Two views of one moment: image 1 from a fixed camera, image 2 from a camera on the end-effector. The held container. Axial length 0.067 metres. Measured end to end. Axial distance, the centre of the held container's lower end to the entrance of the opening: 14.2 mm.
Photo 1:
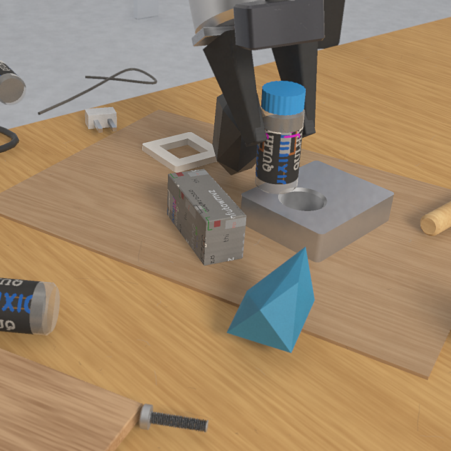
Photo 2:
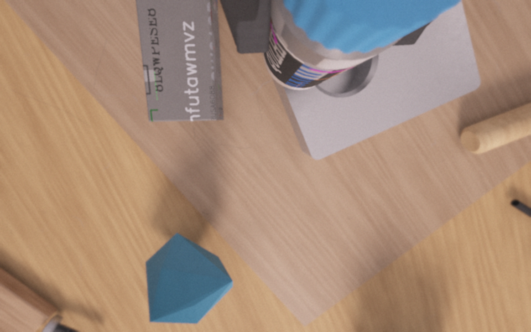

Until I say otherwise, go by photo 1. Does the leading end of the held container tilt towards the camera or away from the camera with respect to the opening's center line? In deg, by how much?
away, 1 degree

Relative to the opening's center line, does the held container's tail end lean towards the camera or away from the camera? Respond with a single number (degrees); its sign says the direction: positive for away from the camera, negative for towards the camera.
-1

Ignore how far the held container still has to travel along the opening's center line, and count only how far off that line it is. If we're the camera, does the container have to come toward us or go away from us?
away from us

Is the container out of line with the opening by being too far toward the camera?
Yes
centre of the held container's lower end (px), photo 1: [275, 185]
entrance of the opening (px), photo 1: [302, 198]
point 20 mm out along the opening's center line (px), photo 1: [306, 172]
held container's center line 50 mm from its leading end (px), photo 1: [281, 115]
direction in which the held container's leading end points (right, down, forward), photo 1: [-0.03, 0.85, 0.53]
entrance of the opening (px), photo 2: [342, 58]
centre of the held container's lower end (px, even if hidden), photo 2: [299, 52]
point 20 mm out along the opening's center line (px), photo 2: [362, 45]
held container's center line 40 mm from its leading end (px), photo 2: [329, 7]
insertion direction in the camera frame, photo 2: [-0.07, -0.19, 0.98]
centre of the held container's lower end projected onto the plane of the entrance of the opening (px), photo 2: [292, 60]
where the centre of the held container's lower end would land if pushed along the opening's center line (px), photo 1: [273, 204]

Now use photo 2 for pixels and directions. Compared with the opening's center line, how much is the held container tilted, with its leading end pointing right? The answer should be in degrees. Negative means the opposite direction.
+2
